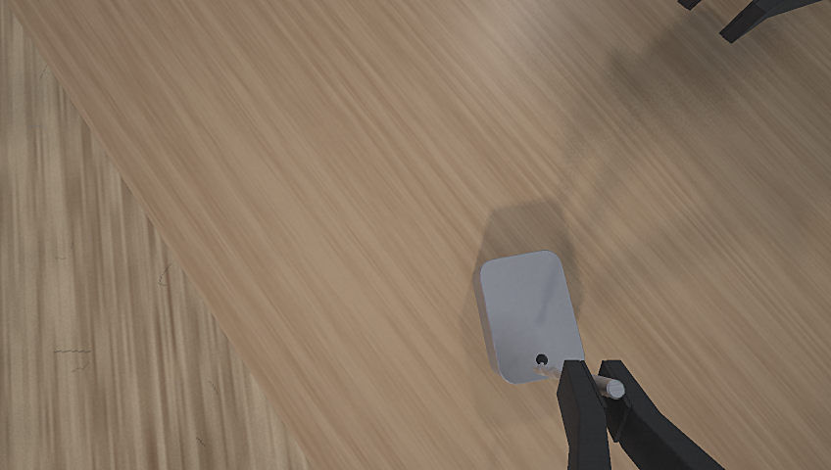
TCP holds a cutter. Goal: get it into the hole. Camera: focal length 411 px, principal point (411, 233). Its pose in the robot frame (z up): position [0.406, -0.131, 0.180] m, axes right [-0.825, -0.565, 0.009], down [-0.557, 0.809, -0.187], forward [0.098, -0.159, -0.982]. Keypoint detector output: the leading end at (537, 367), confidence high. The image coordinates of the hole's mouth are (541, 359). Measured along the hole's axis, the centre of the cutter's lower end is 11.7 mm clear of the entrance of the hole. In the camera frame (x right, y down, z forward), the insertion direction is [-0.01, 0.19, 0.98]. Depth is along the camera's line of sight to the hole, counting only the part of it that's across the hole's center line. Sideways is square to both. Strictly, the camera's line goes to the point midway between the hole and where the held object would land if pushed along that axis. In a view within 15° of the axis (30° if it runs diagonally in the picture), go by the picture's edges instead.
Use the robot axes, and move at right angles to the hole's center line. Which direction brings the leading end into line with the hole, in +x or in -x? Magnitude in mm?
-x, 4 mm
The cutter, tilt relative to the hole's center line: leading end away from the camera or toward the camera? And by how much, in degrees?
Toward, 0.8°
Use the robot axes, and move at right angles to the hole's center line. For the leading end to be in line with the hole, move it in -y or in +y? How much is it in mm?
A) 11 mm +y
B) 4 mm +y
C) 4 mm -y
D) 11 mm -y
C
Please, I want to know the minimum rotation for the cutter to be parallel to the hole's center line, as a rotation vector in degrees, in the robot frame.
[-3, 0, 0]
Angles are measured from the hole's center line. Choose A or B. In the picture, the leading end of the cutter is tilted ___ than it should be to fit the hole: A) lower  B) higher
A
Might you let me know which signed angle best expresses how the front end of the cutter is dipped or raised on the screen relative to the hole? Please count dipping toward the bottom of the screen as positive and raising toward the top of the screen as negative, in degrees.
+2.6°
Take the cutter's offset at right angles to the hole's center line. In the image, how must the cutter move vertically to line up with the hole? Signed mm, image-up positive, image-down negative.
+3 mm
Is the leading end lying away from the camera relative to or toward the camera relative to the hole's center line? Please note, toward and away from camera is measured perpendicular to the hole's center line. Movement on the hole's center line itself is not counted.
Toward
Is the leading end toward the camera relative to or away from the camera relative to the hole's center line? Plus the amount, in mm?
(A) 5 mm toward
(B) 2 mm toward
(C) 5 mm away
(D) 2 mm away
A
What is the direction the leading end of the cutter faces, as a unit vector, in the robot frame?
[0.00, 0.05, -1.00]
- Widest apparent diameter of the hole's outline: 12 px
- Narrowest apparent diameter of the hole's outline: 12 px
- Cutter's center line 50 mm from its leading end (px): (600, 385)
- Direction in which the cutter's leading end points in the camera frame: [-0.04, 0.22, 0.97]
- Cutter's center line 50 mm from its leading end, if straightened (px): (595, 392)
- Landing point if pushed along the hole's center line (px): (528, 363)
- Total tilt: 2.7°
